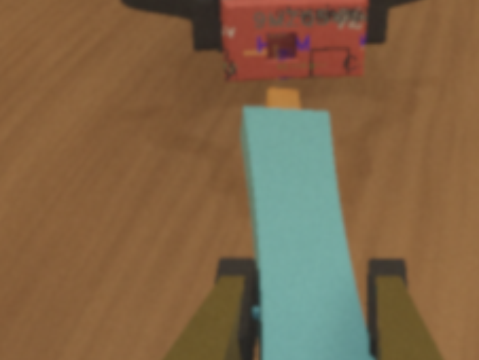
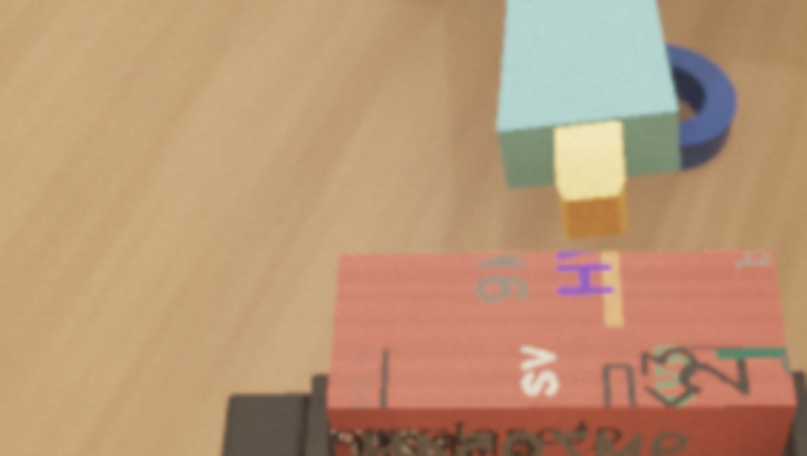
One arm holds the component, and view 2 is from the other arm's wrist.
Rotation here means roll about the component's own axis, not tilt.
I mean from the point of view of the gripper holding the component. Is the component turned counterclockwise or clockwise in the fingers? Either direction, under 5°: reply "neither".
Clockwise
